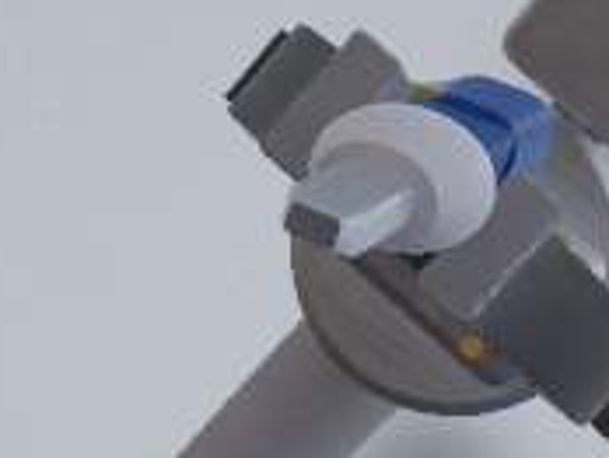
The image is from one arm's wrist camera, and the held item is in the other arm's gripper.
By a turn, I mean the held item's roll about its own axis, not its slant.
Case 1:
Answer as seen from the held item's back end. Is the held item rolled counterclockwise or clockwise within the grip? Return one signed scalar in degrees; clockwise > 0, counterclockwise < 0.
20

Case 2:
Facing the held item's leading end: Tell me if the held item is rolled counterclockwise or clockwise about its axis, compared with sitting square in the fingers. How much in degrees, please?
20° counterclockwise
